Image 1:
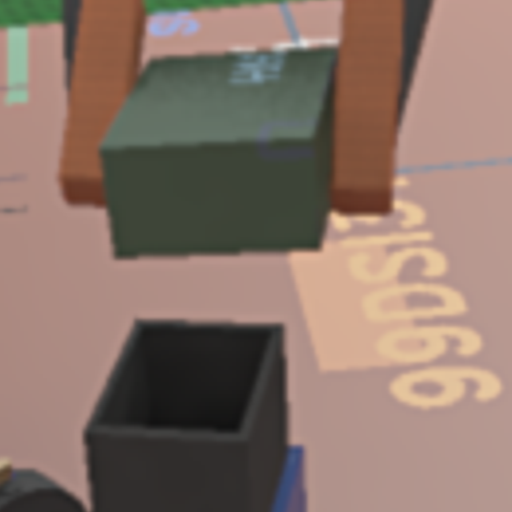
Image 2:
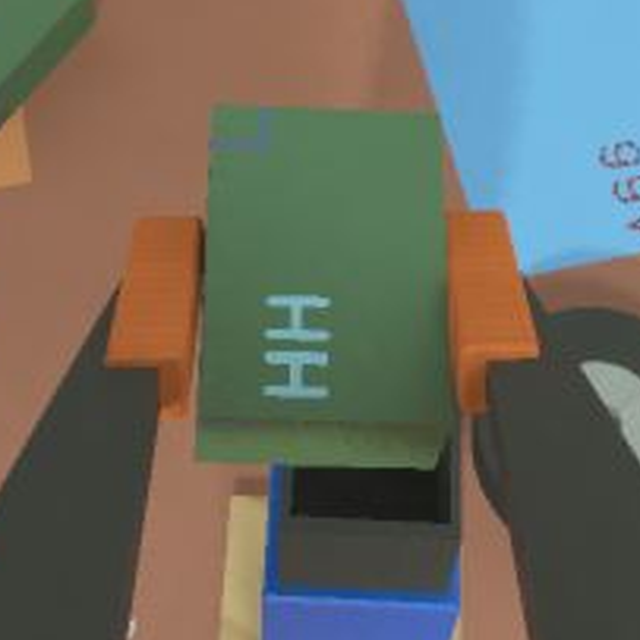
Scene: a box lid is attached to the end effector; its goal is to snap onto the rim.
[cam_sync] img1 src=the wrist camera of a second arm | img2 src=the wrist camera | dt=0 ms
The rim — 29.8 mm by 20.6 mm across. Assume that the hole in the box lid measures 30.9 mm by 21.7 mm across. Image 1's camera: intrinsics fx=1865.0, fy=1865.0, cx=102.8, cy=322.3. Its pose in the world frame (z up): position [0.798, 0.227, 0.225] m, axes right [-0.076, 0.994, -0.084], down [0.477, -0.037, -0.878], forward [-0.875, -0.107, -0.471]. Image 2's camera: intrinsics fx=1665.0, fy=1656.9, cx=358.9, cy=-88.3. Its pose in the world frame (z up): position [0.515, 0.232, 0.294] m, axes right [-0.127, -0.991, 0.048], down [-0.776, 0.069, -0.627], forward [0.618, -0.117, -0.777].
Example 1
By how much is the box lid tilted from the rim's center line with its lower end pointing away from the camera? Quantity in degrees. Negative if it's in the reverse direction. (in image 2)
+3
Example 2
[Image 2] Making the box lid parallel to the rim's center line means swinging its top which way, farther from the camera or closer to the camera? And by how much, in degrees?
3 deg farther
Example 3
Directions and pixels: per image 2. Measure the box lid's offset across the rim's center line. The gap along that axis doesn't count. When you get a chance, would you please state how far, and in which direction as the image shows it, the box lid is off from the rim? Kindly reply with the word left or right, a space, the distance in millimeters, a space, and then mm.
left 7.6 mm
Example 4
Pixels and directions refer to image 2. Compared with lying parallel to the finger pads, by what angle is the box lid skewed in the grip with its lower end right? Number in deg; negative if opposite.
-5
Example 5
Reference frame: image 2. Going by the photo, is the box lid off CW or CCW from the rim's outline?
It's off 3° CCW.
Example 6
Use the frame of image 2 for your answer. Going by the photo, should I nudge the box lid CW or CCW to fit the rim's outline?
Nudge it 3° CW.
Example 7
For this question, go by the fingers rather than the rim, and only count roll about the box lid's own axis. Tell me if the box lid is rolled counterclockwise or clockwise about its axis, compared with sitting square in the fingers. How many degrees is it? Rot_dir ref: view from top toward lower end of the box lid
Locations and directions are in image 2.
1 deg clockwise
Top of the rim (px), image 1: [187, 376]
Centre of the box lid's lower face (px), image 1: [235, 202]
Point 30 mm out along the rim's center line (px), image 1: [172, 162]
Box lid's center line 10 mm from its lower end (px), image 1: [227, 124]
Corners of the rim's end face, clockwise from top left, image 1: [135, 317], [285, 324], [247, 441], [82, 432]
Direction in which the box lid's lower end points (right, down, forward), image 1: [0.13, 0.90, 0.41]
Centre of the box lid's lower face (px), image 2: [315, 309]
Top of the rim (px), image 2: [374, 408]
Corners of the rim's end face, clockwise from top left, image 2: [294, 287], [461, 296], [462, 540], [278, 531]
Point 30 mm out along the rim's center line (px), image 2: [390, 294]
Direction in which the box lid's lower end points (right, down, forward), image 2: [-0.10, 0.58, 0.81]
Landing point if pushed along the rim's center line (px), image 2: [309, 402]
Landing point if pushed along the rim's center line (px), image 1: [245, 379]
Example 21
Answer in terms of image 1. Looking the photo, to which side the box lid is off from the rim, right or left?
Right
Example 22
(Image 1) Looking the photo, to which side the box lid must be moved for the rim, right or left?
Left
